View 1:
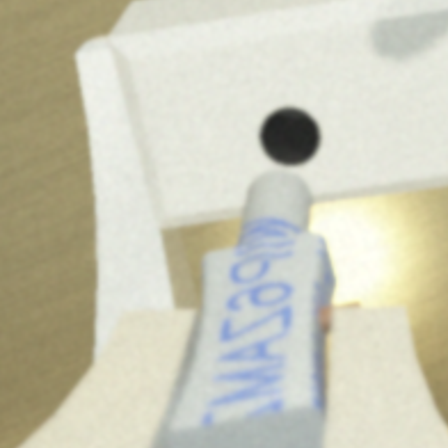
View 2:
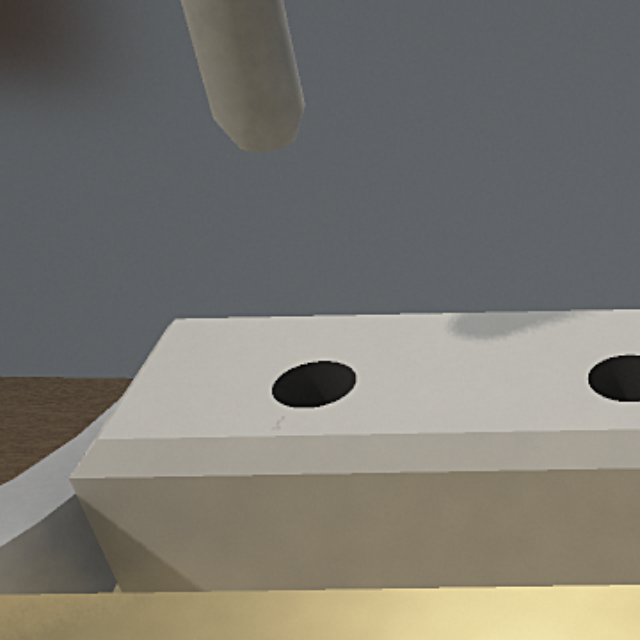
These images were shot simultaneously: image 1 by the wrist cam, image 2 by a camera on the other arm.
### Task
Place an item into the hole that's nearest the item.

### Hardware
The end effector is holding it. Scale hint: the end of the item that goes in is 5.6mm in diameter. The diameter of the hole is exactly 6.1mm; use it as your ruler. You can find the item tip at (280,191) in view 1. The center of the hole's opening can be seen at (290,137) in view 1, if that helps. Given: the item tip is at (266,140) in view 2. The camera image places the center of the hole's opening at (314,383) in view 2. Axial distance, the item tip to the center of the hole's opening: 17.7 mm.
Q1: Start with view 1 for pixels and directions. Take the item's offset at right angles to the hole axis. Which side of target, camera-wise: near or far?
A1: Near.
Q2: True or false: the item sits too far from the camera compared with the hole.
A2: False
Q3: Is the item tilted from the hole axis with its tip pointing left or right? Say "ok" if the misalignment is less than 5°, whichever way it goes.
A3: ok
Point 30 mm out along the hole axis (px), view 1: (271,267)
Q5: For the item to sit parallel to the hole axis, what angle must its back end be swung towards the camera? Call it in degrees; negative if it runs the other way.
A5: 1.5
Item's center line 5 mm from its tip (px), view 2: (246,59)
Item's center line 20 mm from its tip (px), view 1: (267,303)
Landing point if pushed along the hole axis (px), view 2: (321,373)
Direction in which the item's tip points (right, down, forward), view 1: [-0.01, -0.51, 0.86]
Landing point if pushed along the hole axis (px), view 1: (290,123)
